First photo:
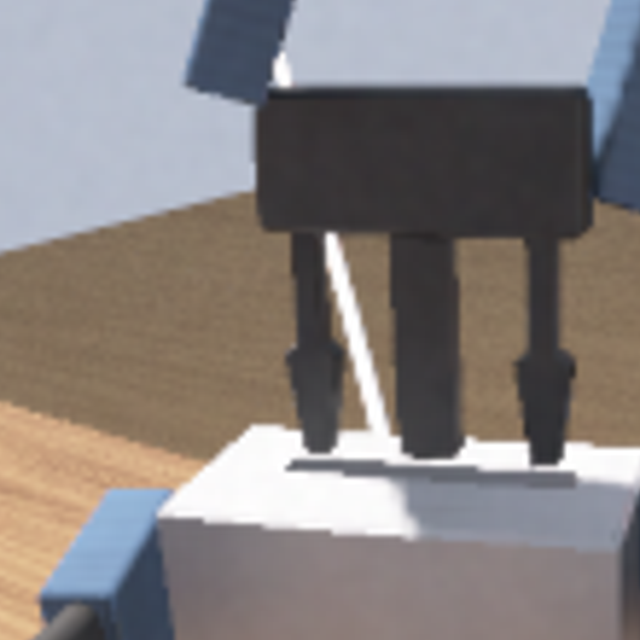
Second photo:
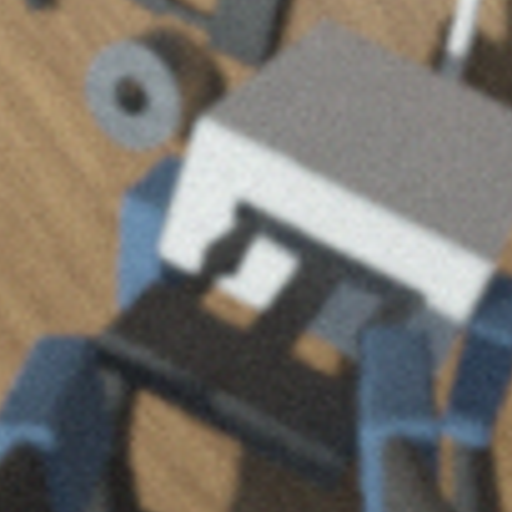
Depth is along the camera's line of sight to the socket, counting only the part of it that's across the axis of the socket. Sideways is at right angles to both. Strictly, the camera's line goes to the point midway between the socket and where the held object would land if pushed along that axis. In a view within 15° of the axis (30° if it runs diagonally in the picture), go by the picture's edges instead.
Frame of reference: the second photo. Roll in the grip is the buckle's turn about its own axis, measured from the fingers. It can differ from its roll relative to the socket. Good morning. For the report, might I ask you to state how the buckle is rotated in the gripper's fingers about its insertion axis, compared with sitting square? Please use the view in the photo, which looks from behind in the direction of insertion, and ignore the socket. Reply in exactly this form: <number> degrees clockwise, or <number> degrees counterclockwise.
23.0 degrees clockwise
